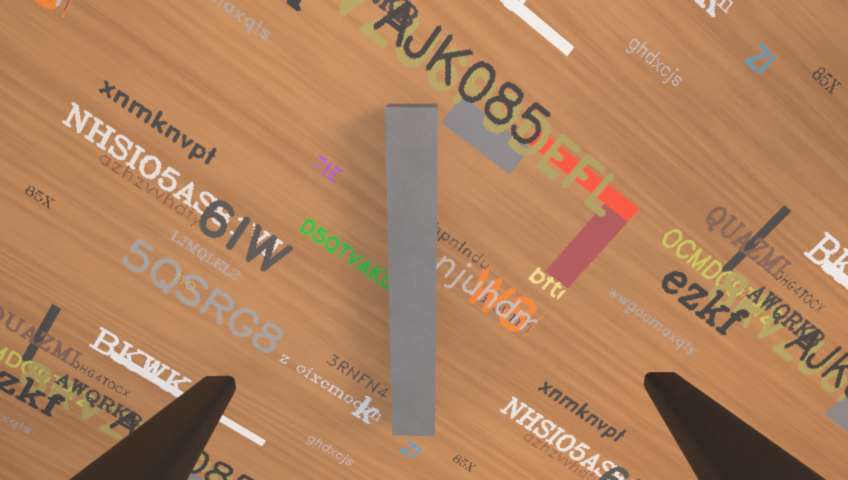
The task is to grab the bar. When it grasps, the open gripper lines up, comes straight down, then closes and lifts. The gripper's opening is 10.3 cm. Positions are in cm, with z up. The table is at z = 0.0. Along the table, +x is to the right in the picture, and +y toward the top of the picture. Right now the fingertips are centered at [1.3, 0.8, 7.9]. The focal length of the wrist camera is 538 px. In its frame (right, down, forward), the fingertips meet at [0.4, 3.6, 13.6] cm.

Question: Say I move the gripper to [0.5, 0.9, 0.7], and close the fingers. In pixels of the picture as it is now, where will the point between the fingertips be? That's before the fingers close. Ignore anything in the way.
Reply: [415, 272]

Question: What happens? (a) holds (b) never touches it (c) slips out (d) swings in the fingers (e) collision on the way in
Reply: a
